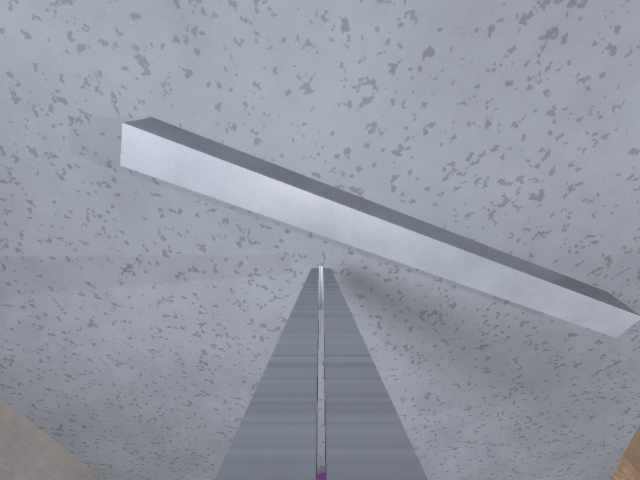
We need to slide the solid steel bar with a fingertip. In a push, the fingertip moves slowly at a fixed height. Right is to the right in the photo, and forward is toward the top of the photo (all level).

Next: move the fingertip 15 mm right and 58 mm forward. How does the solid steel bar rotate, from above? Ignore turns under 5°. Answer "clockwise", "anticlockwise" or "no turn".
clockwise

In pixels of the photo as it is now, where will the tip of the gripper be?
(356, 165)

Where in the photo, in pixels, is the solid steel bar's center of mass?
(412, 241)
